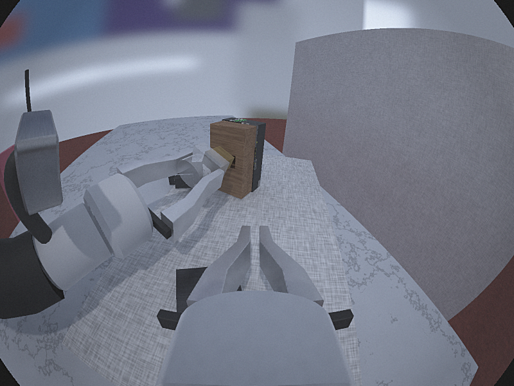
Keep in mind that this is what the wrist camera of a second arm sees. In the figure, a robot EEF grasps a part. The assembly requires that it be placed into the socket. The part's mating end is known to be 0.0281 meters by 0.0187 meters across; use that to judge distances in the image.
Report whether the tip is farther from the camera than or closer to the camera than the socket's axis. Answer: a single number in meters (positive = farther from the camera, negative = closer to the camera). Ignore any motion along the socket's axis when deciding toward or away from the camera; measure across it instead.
-0.004
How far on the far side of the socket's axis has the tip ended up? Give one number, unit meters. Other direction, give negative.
-0.004
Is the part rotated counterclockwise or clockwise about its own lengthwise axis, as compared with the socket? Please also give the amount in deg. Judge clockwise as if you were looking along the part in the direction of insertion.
23.4 degrees clockwise
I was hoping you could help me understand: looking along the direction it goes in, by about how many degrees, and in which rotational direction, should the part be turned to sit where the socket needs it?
23.4° counterclockwise
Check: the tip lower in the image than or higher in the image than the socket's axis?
higher
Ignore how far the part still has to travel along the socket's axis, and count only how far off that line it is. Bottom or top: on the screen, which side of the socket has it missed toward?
top
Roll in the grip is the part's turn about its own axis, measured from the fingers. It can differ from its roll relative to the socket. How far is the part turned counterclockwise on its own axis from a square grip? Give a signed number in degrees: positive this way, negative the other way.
-9.6
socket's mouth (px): [226, 160]
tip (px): [225, 156]
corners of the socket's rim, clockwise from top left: [219, 151], [235, 156], [235, 169], [219, 164]
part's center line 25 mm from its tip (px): [213, 162]
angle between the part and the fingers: 0.4 degrees
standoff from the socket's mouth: 0.005 m
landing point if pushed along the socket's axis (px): [227, 155]
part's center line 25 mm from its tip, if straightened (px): [213, 162]
